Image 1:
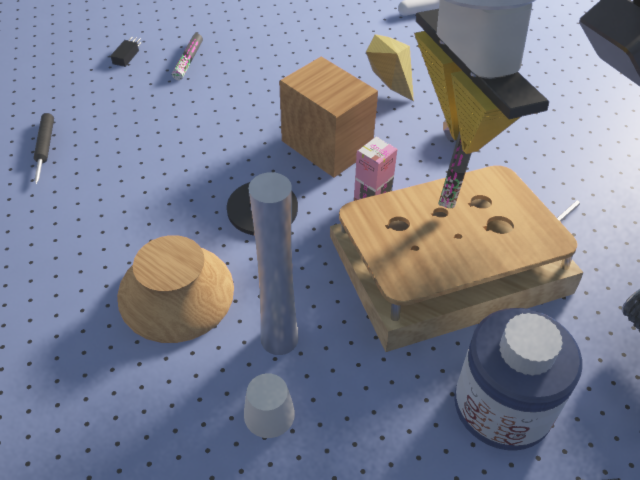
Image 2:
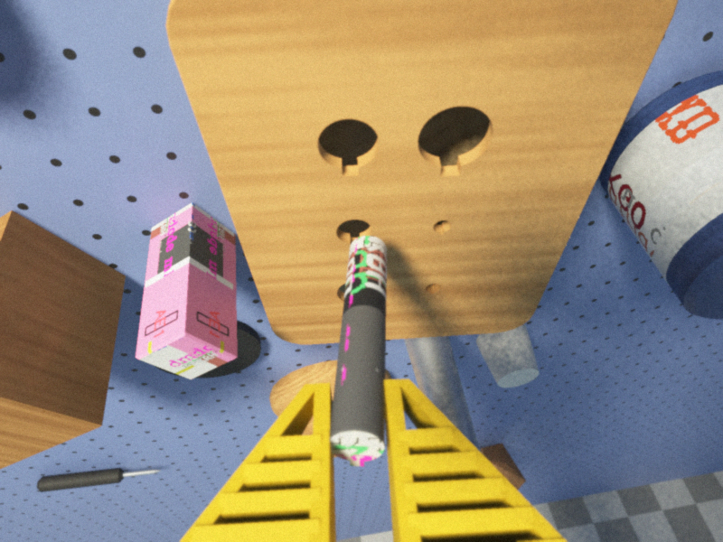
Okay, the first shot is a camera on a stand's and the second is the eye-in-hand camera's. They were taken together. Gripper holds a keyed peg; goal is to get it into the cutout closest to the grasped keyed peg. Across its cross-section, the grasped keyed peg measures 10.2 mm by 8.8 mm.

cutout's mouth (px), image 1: (440, 212)
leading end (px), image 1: (447, 204)
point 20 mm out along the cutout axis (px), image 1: (443, 185)
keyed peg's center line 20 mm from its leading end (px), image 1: (456, 174)
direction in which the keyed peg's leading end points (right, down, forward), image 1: [-0.16, 0.82, 0.55]
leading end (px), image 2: (368, 250)
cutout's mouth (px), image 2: (354, 231)
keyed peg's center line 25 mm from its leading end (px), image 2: (363, 327)
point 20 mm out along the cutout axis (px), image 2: (358, 298)
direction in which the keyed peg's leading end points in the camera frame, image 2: [0.05, -0.64, 0.77]
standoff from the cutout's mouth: 8 mm
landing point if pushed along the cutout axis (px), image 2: (366, 225)
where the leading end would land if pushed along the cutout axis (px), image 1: (446, 214)
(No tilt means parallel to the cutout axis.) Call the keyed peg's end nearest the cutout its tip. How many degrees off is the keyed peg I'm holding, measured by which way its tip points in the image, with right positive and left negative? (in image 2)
5°
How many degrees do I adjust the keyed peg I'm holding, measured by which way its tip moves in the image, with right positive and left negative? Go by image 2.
-5°
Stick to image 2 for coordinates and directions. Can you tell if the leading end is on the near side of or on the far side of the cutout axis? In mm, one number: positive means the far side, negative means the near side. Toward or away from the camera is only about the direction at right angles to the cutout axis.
-2
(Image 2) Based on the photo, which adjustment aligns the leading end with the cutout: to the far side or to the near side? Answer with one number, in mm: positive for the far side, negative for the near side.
2
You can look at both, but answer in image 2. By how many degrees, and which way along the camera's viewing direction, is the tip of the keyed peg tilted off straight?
14° away from the camera
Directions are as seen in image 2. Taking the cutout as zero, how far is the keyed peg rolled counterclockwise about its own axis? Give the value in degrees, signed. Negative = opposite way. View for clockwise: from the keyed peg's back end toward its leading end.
-1
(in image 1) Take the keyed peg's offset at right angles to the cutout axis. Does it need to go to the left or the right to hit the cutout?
left
